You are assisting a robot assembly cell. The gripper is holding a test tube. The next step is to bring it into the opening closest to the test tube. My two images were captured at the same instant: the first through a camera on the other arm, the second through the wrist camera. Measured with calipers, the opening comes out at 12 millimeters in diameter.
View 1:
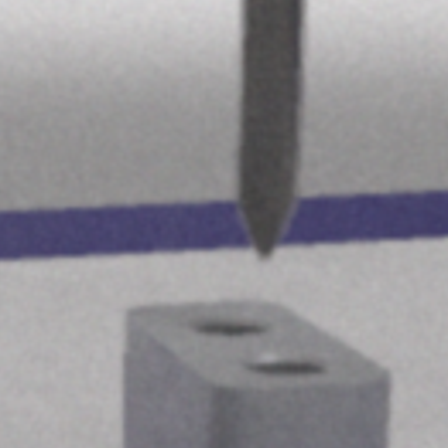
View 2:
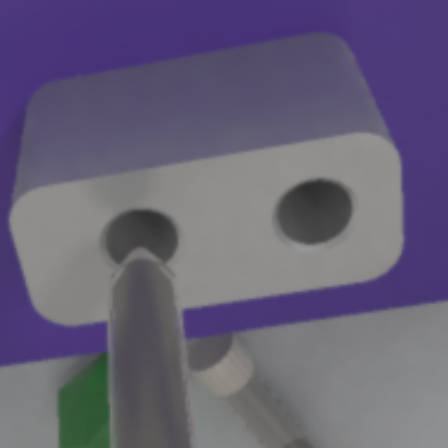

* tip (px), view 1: (264, 258)
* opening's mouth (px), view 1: (230, 326)
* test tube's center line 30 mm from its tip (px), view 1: (271, 66)
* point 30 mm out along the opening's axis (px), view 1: (236, 138)
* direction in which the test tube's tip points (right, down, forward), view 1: [0.01, 0.94, 0.35]
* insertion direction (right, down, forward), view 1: [0.01, 0.94, 0.33]
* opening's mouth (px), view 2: (141, 244)
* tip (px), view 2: (140, 254)
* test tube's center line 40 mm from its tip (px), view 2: (152, 431)
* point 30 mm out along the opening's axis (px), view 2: (145, 357)
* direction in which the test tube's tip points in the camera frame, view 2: [0.00, -0.61, 0.79]
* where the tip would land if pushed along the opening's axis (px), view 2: (139, 217)
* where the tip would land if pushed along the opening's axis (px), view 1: (261, 325)
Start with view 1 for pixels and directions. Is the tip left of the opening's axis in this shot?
no
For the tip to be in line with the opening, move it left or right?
left
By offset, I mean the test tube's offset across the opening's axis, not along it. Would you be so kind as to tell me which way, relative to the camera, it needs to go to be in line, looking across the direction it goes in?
Toward the camera
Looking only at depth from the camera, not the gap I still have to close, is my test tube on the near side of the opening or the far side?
It's on the far side.
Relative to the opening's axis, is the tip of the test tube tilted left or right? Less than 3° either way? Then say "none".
none
